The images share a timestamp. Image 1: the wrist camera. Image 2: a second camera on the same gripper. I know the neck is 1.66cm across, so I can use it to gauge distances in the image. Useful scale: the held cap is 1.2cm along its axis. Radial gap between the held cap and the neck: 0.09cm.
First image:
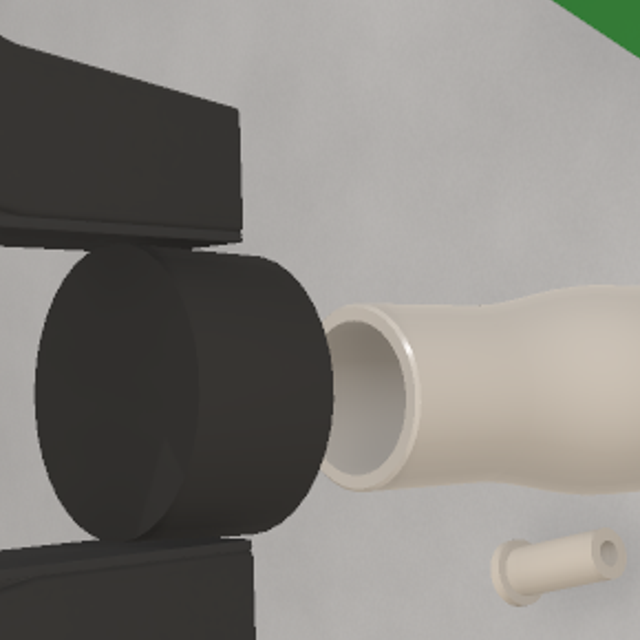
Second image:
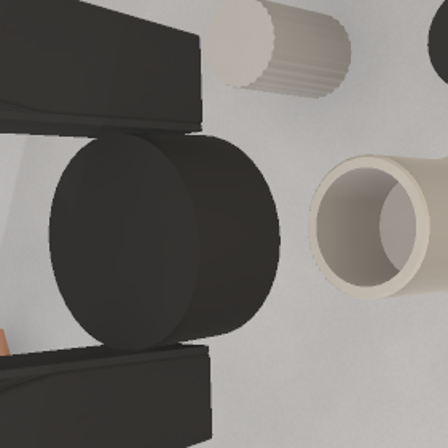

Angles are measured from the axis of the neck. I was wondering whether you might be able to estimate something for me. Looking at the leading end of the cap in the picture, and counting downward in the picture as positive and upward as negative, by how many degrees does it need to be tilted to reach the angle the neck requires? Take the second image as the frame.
+2°
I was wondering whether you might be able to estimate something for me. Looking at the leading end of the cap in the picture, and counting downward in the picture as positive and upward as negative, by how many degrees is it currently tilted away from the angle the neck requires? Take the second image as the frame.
-2°
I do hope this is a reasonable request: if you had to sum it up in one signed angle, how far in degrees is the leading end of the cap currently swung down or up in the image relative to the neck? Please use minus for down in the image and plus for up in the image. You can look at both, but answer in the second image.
+2°
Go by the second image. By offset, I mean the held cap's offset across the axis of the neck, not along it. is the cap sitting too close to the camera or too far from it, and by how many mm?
too far from the camera, 8.3 mm
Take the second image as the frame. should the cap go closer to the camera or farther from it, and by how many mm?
closer to the camera, 8.3 mm
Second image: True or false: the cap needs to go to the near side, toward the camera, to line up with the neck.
True
